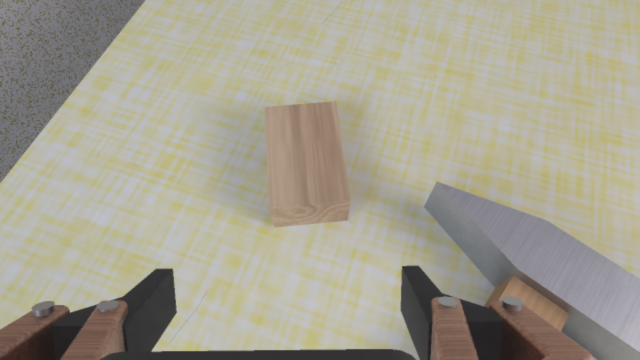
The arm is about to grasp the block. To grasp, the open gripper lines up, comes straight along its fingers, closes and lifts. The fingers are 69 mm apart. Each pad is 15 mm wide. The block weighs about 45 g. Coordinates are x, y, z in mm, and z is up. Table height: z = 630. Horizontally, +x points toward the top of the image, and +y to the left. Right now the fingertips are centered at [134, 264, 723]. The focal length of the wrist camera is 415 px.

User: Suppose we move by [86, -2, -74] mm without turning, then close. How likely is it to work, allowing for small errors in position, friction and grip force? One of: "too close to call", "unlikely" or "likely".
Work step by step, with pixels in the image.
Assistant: Open fingertips: [244, 167] and [367, 166]
Their height above the table: 19 mm
Way in: clear.
The fingers overlap it by 17 mm from their tips.
Width at the pads: 43 mm
Once gripped, the pads press on it about 5° from head-on.
Weight: about 45 g
Center of mass: [305, 163]
The pads can hold that.
Answer: likely

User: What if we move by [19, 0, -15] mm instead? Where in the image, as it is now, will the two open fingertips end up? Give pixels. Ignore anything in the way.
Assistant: [195, 246] and [387, 244]

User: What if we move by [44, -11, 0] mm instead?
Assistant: [226, 166] and [420, 164]

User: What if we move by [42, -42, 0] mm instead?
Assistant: [313, 169] and [509, 167]
